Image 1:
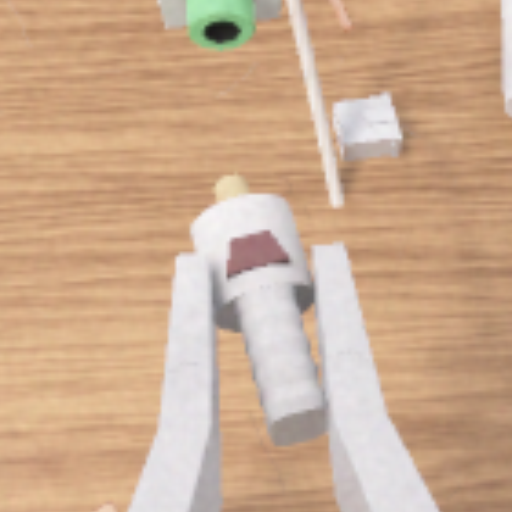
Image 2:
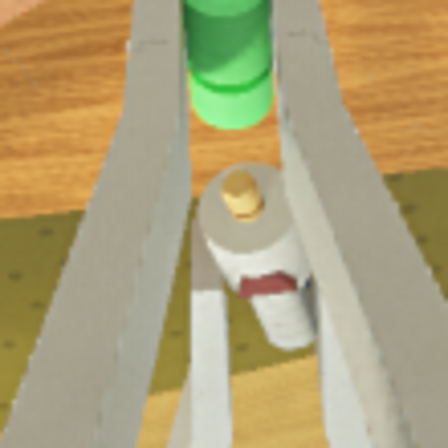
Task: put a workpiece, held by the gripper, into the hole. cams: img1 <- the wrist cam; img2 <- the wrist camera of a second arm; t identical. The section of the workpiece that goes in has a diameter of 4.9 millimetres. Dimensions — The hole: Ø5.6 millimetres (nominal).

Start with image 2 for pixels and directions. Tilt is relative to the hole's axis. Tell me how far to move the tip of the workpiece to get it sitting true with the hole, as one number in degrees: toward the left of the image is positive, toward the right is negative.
-11°
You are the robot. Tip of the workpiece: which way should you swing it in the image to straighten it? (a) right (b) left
a
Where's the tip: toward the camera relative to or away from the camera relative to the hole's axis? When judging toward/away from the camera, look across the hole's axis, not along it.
away
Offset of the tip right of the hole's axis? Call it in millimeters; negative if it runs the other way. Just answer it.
0
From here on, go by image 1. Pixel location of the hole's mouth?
(221, 32)
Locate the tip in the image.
(229, 182)
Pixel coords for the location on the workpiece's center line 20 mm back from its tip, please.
(265, 307)
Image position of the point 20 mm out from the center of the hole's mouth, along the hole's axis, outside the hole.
(228, 143)
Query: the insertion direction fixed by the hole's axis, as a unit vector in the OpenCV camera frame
[-0.03, -0.85, 0.52]
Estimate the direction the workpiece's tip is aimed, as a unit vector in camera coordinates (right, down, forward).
[-0.22, -0.83, 0.51]
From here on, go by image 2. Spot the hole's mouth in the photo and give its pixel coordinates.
(232, 96)
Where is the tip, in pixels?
(237, 183)
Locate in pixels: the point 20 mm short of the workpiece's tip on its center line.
(268, 254)
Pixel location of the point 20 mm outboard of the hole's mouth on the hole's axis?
(239, 185)
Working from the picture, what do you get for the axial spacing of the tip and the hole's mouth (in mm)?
25
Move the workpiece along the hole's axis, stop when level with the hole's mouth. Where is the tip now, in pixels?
(229, 76)
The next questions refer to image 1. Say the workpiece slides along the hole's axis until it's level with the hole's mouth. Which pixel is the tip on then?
(221, 44)
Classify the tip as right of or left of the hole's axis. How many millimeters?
0 mm
